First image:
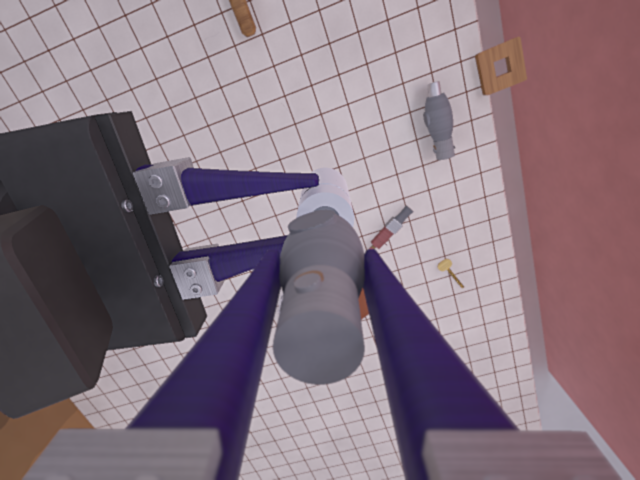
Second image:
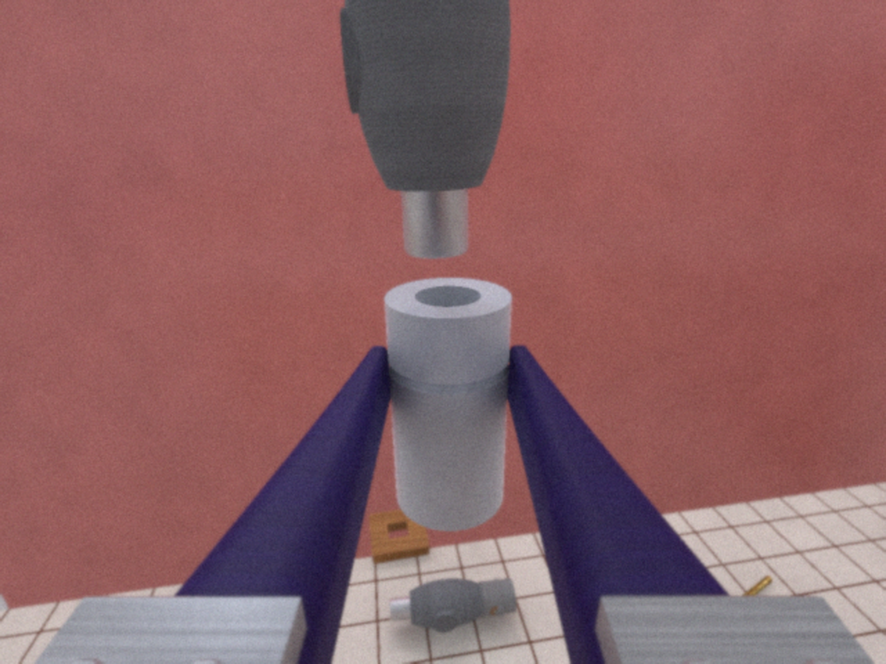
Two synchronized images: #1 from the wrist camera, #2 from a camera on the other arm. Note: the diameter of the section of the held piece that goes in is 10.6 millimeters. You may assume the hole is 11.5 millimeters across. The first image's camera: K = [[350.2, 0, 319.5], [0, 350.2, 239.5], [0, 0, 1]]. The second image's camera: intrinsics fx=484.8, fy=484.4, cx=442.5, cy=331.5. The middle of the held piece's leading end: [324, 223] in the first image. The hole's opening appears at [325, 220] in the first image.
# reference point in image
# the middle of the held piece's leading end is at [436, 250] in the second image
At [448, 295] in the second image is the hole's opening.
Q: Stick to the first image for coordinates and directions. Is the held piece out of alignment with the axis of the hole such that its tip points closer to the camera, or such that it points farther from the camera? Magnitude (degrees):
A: 1° farther
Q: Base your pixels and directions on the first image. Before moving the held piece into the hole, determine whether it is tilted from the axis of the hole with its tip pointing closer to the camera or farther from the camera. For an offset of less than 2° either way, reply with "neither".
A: neither
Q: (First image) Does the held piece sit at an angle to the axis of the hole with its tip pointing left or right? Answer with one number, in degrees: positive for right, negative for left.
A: 1
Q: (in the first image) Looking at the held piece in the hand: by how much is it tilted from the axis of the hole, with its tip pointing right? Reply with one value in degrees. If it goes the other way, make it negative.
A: 1
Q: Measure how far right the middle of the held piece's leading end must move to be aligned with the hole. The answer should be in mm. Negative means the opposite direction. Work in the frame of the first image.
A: 0
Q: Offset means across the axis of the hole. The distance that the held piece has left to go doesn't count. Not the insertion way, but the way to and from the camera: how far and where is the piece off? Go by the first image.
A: 2 mm too close to the camera
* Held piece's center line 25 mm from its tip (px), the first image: [322, 253]
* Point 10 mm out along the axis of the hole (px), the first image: [325, 230]
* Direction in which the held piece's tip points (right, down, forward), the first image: [0.03, -0.38, 0.92]
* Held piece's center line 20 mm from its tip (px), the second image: [431, 119]
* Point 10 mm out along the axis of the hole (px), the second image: [447, 237]
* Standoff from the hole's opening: 8 mm
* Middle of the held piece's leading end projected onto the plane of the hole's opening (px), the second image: [437, 295]
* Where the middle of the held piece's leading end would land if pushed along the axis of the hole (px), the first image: [324, 216]
